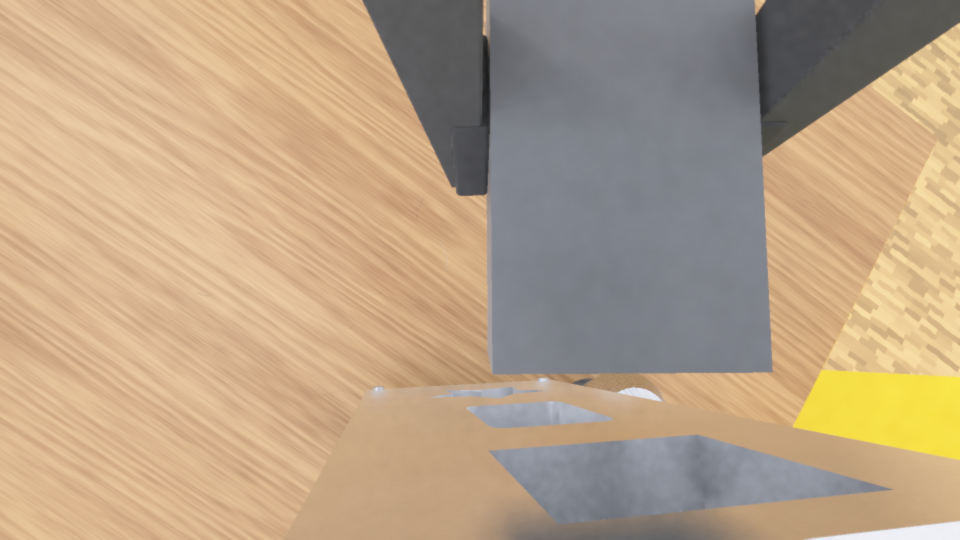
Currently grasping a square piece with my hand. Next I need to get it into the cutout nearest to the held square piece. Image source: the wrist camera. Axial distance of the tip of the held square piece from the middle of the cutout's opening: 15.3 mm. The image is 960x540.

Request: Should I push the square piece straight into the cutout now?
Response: No. Swing the square piece's back end 3° to the left and 3° away from the viewer, pivoting on its tip. Twist it 9° anticlockwise, as seen from its back end. Move the square piece 6.3 mm to the right and 13.5 mm toward the viewer. Then guide it straight in.
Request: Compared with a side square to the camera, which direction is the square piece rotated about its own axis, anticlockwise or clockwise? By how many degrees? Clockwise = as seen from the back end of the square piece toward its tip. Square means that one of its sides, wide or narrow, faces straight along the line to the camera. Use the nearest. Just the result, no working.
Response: Anticlockwise, 13°
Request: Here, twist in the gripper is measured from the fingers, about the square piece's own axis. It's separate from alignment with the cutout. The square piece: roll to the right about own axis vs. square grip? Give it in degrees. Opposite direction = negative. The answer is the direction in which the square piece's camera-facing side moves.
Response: 0
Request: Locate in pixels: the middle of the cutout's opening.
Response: [648, 466]
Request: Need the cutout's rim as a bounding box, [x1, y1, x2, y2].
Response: [488, 434, 894, 524]
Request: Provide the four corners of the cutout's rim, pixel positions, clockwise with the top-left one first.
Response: [488, 450], [697, 434], [894, 489], [558, 524]
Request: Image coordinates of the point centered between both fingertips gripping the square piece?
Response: [585, 154]
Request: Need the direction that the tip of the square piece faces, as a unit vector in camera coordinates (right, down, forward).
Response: [0.01, 1.00, -0.08]
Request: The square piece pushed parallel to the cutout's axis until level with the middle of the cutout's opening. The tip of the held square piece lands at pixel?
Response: [607, 448]
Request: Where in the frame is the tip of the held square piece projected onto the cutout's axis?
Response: [640, 362]
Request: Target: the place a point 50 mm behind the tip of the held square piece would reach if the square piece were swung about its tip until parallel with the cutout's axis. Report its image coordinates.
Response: [581, 99]
